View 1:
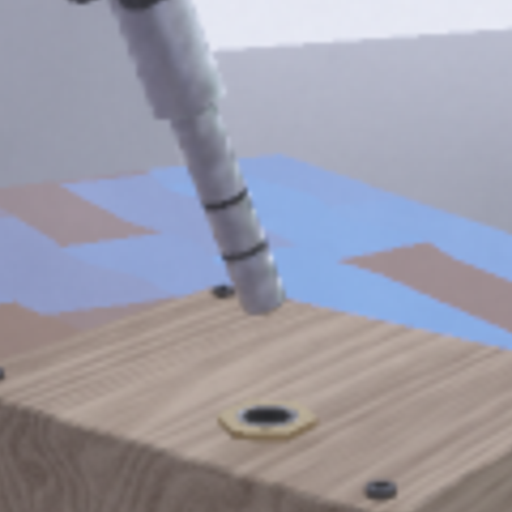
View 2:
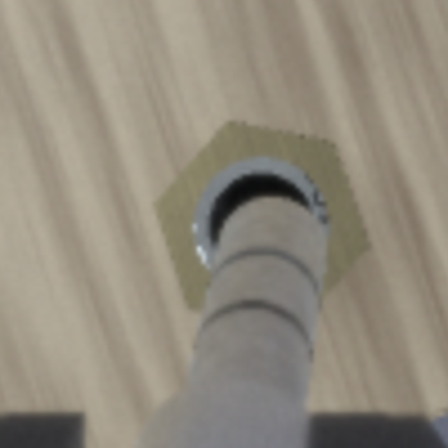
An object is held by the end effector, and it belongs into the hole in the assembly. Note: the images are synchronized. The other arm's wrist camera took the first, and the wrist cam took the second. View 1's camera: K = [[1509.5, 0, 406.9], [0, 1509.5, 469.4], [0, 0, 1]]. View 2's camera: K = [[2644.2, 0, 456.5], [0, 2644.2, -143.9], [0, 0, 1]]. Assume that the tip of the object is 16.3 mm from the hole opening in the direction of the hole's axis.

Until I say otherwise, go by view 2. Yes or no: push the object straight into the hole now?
No. Tilt the object's rear end 3 degrees right and 20 degrees toward the top of the picture, pivoting on its leading end. Move the object 1.2 mm left and 0.6 mm toward the top of the picture. Then push it straight in.
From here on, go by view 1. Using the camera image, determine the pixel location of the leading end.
(266, 307)
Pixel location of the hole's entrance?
(267, 416)
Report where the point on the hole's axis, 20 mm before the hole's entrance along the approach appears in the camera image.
(265, 278)
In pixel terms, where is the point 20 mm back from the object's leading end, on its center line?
(216, 174)
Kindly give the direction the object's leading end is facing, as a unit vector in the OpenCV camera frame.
[0.27, 0.80, 0.53]
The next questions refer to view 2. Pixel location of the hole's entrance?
(261, 225)
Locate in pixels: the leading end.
(273, 242)
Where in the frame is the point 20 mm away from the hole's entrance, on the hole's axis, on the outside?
(252, 233)
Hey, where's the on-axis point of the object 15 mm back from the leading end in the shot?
(255, 344)
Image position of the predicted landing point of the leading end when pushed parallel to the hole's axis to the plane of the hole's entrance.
(279, 234)
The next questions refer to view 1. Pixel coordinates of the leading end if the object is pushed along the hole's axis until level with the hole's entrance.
(268, 419)
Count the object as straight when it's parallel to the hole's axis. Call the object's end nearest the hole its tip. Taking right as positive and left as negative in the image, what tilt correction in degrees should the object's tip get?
-18°
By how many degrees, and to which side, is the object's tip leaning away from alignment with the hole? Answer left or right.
18 degrees, right
